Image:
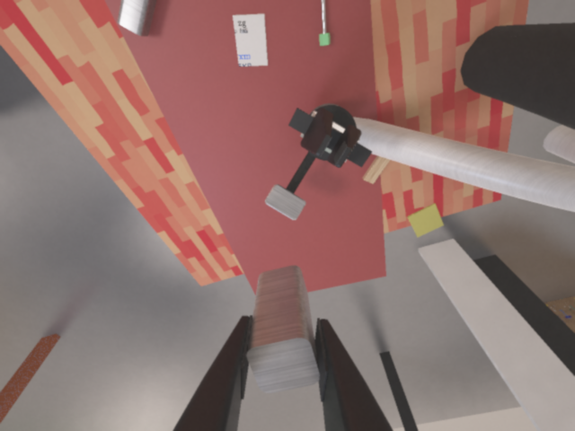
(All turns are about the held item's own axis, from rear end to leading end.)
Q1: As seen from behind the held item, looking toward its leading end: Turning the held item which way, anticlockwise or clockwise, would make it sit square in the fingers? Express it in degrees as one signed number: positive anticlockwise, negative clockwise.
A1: -18
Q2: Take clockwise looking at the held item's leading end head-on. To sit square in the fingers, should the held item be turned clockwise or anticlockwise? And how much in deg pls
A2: 18° anticlockwise
